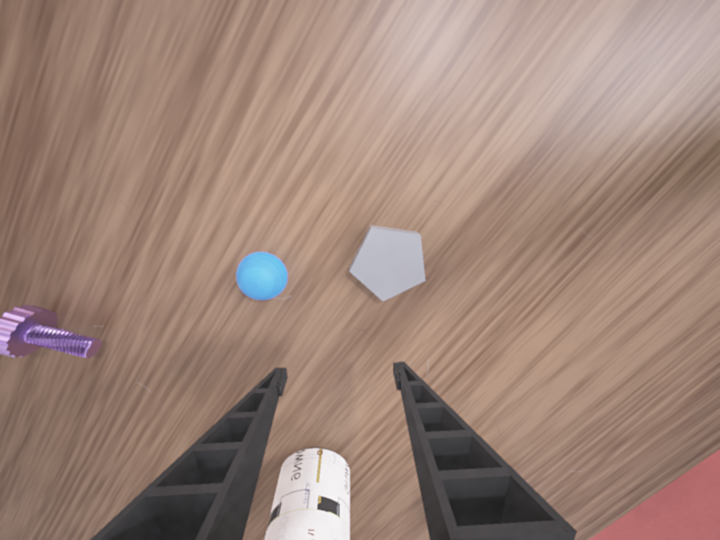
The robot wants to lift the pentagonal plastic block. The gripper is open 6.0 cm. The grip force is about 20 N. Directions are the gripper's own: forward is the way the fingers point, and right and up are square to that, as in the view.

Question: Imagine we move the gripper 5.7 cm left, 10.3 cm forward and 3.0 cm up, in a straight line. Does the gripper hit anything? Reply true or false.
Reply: true

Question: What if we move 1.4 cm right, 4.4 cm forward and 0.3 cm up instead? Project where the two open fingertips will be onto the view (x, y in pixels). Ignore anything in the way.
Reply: (320, 326) and (403, 322)

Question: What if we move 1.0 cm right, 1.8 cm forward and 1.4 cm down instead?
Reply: (310, 371) and (403, 366)
